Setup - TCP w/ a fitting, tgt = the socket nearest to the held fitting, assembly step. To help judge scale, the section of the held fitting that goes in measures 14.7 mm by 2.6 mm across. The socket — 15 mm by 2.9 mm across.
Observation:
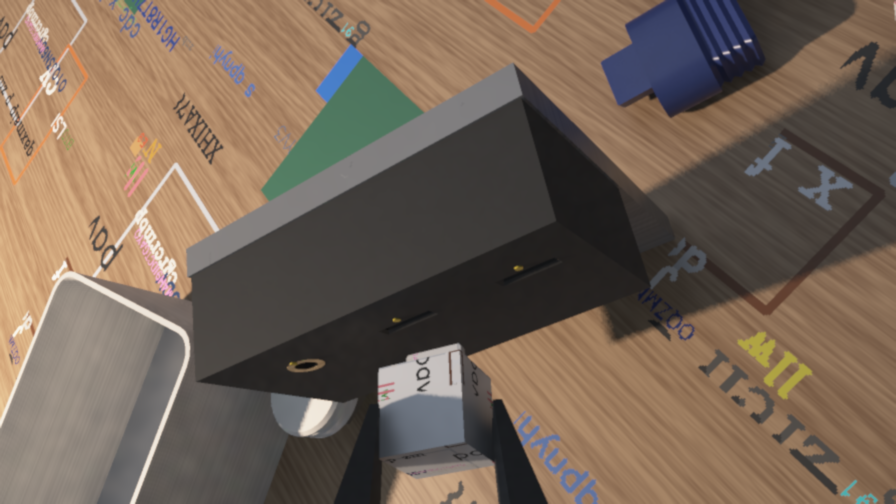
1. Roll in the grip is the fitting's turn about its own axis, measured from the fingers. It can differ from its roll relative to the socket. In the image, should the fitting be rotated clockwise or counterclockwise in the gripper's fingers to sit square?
clockwise
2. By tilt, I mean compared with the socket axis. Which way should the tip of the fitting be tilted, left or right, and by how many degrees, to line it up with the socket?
Left, 8 degrees
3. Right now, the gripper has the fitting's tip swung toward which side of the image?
Right
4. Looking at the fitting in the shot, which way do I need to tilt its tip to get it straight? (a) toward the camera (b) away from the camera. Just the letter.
a
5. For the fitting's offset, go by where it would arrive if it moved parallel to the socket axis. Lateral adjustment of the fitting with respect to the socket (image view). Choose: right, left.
Left
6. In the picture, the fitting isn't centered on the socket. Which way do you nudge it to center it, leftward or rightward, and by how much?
Leftward, 5.5 mm
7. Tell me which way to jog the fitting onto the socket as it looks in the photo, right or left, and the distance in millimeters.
Left, 5.5 millimeters
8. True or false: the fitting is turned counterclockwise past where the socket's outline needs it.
False
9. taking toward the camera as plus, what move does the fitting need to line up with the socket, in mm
-9.2 mm
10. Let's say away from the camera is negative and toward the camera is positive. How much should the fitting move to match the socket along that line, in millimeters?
-9.2 mm
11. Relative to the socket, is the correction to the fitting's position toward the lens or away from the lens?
Away from the lens
